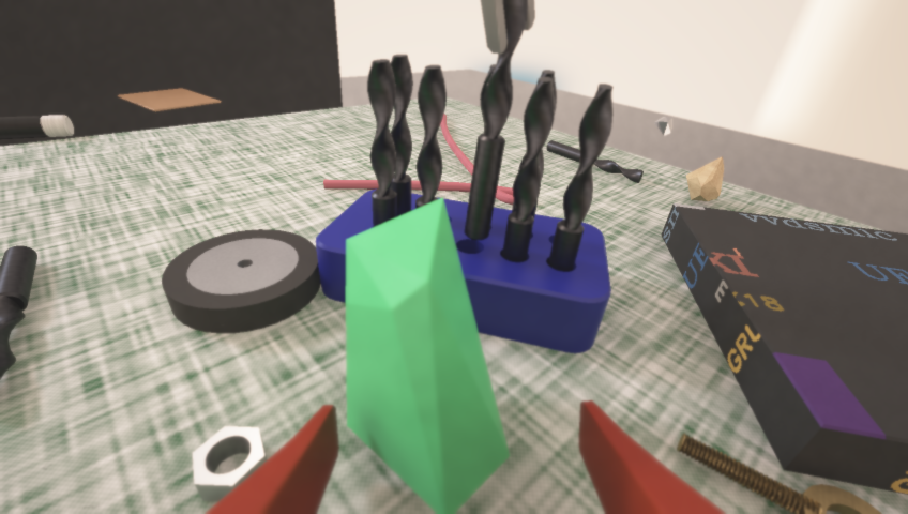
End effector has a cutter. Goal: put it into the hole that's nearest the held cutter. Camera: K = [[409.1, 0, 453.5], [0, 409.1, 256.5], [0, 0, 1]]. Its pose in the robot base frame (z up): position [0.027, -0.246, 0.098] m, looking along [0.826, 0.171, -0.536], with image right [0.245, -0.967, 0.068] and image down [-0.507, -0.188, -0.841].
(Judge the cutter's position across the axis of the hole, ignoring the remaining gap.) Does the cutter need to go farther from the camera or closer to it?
Farther from the camera, by 1 mm.

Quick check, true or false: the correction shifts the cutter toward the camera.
False

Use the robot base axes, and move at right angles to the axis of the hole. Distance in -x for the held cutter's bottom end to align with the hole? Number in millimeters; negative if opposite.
-1

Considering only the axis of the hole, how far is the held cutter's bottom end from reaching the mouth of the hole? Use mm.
5 mm

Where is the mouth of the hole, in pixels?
[469, 246]

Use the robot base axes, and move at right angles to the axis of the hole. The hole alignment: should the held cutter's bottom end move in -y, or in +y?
+y

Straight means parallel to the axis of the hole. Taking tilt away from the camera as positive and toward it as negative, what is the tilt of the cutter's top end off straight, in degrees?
+3.9°

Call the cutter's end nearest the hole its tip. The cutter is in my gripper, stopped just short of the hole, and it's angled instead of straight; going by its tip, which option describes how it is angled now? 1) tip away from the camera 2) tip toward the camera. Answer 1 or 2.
2

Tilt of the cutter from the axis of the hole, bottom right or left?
left

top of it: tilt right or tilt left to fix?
left

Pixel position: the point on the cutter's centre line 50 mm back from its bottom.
[502, 68]

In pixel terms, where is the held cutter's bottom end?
[476, 235]

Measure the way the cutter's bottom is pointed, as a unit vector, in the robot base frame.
[-0.07, 0.03, -1.00]

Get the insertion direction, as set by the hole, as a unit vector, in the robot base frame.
[0.00, 0.00, -1.00]

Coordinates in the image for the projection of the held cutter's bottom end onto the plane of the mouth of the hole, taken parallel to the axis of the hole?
[474, 248]

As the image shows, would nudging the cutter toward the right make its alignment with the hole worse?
Yes

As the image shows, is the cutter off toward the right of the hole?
Yes

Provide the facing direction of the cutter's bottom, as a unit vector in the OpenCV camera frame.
[-0.12, 0.87, 0.48]
